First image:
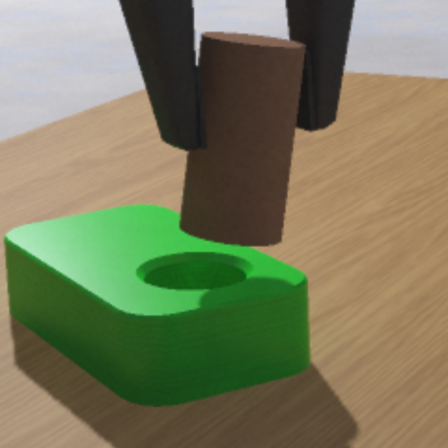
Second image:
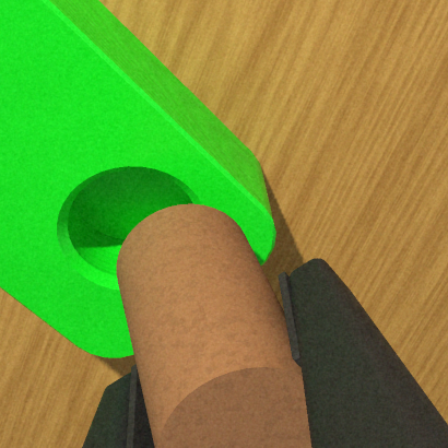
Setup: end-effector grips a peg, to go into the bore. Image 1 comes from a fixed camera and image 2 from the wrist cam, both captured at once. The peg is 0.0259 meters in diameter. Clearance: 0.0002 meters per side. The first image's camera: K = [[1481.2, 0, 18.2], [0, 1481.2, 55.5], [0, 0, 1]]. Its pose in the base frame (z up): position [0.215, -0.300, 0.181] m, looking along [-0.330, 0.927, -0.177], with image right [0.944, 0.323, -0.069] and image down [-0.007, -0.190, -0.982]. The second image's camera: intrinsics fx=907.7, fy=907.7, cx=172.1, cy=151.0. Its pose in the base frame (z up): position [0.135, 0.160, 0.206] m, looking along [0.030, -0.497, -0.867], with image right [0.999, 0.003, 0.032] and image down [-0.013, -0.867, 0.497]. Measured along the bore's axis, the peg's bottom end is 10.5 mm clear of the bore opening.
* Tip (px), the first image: (230, 232)
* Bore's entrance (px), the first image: (194, 270)
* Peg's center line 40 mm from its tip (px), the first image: (248, 76)
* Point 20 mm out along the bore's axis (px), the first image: (190, 195)
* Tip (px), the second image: (183, 264)
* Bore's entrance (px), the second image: (132, 231)
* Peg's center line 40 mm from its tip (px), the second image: (232, 400)
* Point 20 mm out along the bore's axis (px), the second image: (132, 294)
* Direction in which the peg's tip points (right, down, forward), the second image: [-0.17, -0.40, 0.90]
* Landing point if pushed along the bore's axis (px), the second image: (181, 233)
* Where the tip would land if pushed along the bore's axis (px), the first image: (232, 272)
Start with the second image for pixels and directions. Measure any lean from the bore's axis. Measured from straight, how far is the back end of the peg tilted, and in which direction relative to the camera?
5.9°, toward the camera
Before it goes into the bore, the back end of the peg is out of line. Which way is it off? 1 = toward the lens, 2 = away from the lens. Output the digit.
1
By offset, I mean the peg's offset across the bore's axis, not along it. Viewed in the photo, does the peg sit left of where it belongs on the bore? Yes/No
No
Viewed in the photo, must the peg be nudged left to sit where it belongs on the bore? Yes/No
Yes
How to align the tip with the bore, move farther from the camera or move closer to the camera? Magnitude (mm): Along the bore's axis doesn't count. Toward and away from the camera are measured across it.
Closer, 1 mm
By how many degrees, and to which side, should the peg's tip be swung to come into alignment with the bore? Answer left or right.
8.2 degrees, right
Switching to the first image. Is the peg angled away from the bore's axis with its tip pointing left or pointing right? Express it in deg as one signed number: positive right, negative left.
-9.2
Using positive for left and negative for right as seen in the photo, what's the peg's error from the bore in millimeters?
-9 mm
